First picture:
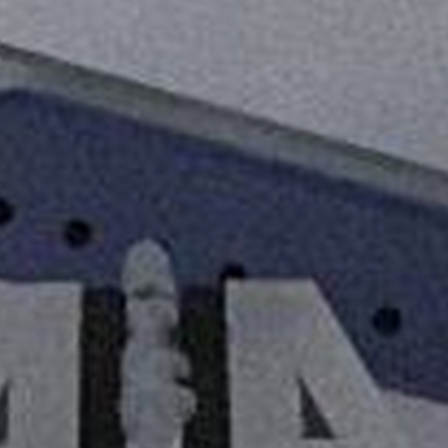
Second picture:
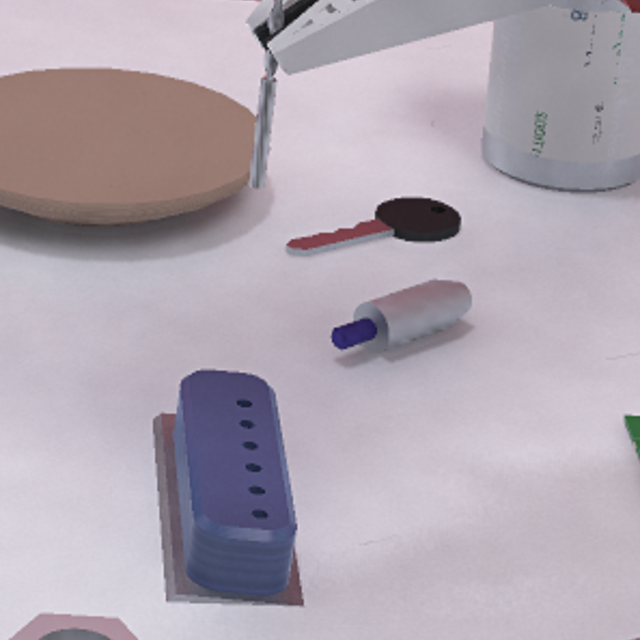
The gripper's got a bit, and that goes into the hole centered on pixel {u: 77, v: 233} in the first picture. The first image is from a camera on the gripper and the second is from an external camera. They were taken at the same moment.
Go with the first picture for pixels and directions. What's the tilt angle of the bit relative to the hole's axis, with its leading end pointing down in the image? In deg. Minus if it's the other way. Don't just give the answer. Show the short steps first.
Leading end at [146, 263]
50 mm back along its center line: [159, 418]
If it were straight, that would be at [145, 447]
The difference has a component of 28.9 px up in the image
At about 24.71 px/mm, that's 28.9 / 24.71 = 1.2 mm
Its tail end leans asin(1.2 / 50) = 1° that way, so its leading end points down in the image
So: 1

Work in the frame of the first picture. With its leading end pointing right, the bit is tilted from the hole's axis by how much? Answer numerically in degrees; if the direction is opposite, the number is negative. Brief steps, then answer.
Leading end at [146, 263]
50 mm back along its center line: [159, 418]
If it were straight, that would be at [145, 447]
The difference has a component of 14.5 px right
At about 25.41 px/mm, that's 14.5 / 25.41 = 0.6 mm
Its tail end leans asin(0.6 / 50) = 1° that way, so its leading end points left
So: -1

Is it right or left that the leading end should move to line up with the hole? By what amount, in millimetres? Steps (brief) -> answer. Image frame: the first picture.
Leading end at [146, 263], hole at [77, 233]
Gap along the axis ≈ 65.5 mm
Pushed straight in, it lands at [147, 177]
Its miss has a component of 70.7 px right
Scale that way ≈ 9.01 px/mm
Offset = 70.7 / 9.01 = 7.8 mm
So: left, 7.8 mm

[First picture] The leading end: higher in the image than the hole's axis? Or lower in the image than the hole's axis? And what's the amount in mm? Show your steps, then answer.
Leading end at [146, 263], hole at [77, 233]
Gap along the axis ≈ 65.5 mm
Pushed straight in, it lands at [147, 177]
Its miss has a component of 56.3 px up in the image
Scale that way ≈ 8.96 px/mm
Offset = 56.3 / 8.96 = 6.3 mm
So: higher, 6.3 mm

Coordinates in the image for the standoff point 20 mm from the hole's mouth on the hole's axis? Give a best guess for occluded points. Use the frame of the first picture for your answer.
[68, 259]

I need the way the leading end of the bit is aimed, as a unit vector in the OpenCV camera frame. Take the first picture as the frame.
[-0.02, -0.14, 0.99]

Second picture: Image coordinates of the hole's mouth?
[256, 490]

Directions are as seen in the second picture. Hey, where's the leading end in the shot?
[256, 186]

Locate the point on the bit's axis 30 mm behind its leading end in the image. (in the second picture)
[273, 44]

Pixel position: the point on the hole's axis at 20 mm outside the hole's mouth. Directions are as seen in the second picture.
[269, 405]

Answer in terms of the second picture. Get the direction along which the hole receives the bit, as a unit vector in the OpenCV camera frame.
[-0.08, 0.92, 0.39]

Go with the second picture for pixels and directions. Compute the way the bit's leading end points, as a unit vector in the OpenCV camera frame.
[-0.05, 0.92, 0.39]

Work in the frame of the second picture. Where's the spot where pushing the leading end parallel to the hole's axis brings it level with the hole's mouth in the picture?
[215, 472]

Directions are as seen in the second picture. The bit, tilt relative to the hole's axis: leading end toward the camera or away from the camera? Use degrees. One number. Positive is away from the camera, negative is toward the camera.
0
